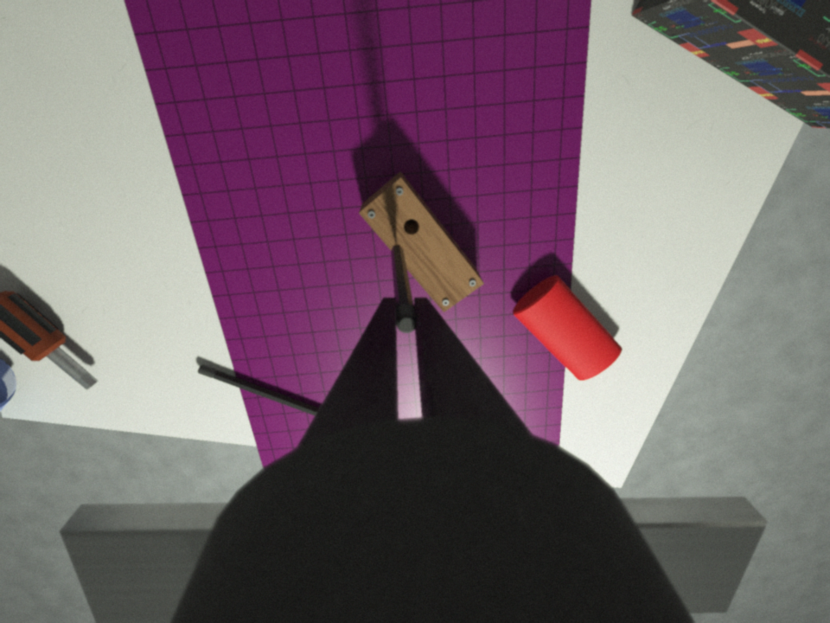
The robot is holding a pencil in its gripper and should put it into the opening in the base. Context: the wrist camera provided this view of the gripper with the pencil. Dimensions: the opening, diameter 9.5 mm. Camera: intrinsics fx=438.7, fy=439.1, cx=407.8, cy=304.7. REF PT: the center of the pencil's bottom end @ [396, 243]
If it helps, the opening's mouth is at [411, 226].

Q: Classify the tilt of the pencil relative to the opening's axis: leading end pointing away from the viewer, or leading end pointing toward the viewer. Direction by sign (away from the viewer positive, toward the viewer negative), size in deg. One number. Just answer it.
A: 3

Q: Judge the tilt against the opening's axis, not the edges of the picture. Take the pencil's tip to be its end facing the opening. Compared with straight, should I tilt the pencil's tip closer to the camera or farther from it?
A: Closer to the camera.

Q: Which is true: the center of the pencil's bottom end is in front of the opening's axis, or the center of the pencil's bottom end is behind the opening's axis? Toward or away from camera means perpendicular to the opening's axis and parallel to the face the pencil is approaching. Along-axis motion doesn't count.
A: behind

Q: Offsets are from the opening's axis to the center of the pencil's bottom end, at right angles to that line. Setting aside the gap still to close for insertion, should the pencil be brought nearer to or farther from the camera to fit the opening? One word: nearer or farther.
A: nearer

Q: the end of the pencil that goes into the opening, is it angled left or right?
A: left

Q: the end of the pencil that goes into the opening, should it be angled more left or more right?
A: right

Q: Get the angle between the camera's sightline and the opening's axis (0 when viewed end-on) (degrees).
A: 14 degrees

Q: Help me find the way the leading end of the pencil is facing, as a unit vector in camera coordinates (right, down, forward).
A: [-0.06, -0.37, 0.93]

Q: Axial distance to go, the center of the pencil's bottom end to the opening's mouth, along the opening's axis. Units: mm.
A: Unclear from nearly end-on: roughly 0 to 19 mm. A side view would help.

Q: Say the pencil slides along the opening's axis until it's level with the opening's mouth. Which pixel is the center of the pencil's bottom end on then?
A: [396, 243]
